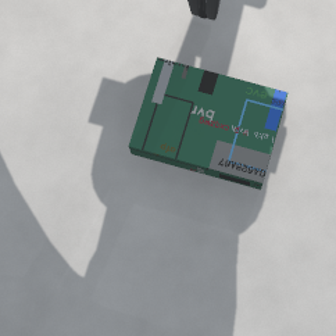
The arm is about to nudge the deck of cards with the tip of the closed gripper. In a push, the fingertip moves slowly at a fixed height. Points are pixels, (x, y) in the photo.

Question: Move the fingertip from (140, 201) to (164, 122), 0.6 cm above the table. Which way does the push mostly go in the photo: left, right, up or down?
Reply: up

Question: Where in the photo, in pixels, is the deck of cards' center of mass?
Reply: (209, 123)

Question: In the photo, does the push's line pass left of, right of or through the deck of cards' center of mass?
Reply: Left of it

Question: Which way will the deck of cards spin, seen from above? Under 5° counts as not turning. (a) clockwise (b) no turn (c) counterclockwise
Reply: a
